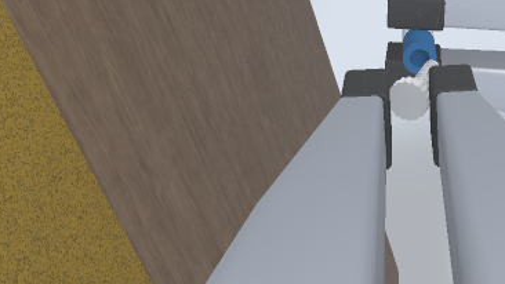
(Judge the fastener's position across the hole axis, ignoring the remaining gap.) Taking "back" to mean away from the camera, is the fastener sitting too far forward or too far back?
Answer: too far forward

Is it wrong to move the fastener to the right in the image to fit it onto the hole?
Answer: Yes

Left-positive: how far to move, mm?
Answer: 3.0 mm

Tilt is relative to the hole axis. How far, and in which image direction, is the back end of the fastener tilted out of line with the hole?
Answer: 18° to the left
